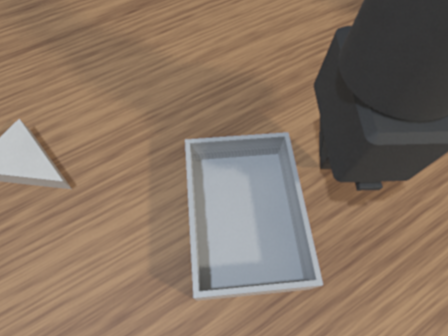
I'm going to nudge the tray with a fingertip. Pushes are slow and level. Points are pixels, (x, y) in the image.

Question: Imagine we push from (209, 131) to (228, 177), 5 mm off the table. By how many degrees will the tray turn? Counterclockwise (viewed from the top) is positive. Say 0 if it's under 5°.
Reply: 0
